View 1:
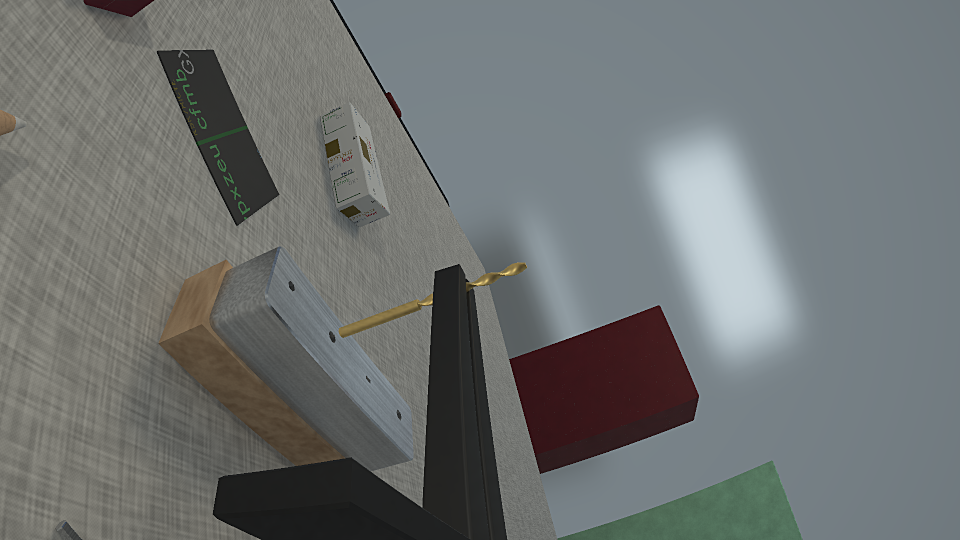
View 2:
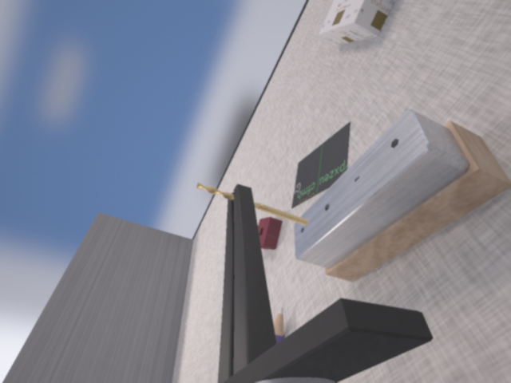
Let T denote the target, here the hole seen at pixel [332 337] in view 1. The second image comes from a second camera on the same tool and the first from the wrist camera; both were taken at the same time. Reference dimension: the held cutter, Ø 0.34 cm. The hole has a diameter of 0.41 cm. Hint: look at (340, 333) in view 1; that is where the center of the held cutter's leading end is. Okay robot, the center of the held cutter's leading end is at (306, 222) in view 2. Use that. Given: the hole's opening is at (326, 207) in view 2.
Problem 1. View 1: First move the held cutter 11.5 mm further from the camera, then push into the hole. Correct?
Yes. It's already straight, so go ahead.
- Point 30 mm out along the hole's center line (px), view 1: (411, 308)
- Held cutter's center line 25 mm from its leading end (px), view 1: (412, 307)
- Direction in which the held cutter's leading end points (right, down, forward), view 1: [-0.93, 0.34, 0.13]
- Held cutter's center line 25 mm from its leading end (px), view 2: (264, 208)
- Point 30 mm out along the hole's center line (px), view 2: (278, 189)
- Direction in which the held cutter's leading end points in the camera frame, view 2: [0.90, 0.32, 0.29]
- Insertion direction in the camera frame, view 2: [0.90, 0.32, 0.29]
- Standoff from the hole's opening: 8.6 mm
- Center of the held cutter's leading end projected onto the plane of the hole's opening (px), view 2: (320, 227)
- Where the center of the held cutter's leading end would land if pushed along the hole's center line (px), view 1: (318, 341)
